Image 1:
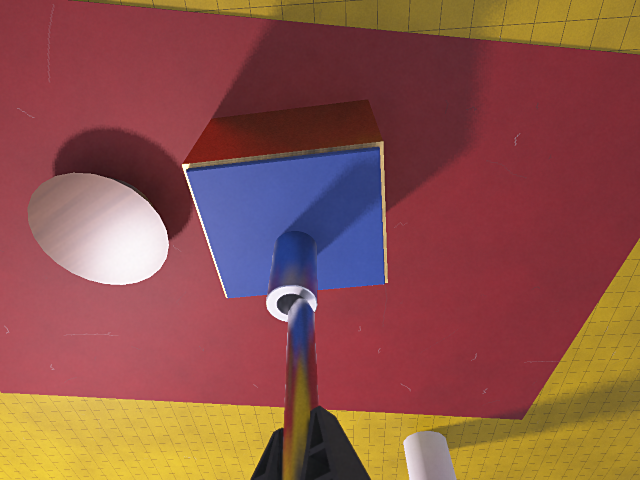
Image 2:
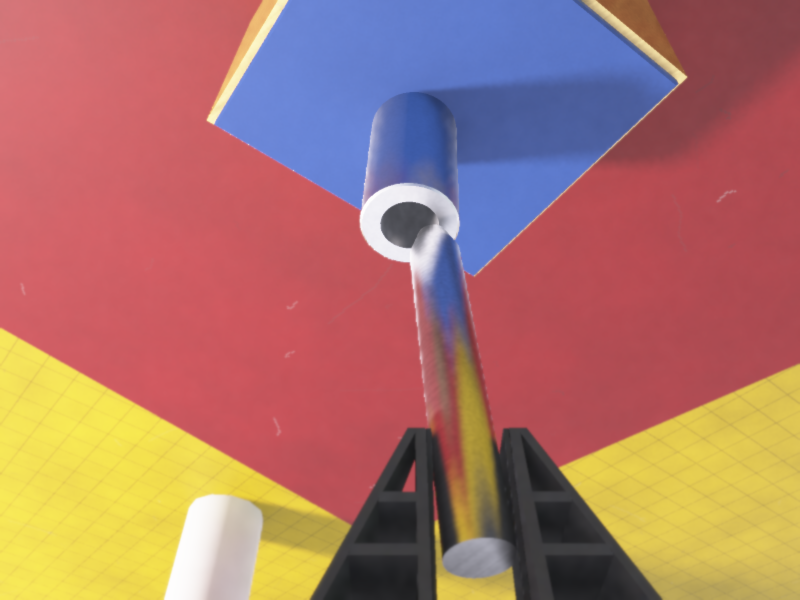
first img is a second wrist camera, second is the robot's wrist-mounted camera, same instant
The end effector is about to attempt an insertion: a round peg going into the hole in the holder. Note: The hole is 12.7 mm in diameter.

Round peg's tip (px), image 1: (301, 304)
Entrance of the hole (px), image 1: (291, 304)
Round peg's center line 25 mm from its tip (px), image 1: (301, 349)
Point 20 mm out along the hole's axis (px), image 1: (288, 342)
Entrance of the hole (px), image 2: (409, 225)
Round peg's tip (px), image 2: (432, 236)
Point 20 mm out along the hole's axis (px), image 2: (406, 288)
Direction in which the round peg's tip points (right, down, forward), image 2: [-0.06, -0.66, 0.75]
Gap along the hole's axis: 2.7 mm
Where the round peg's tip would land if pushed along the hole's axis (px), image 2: (432, 228)
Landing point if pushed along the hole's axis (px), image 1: (301, 299)

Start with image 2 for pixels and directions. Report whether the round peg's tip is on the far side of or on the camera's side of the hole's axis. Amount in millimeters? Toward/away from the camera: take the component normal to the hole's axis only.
0.7 mm to the far side

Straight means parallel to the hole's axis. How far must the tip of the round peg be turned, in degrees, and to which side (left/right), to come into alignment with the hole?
5 degrees, right

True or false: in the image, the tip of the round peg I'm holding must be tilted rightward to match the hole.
True

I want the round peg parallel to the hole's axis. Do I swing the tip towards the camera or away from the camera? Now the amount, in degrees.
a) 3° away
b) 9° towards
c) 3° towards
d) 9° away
c

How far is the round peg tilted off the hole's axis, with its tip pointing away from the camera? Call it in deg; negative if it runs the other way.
3

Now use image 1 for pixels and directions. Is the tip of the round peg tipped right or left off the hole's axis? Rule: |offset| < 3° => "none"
none
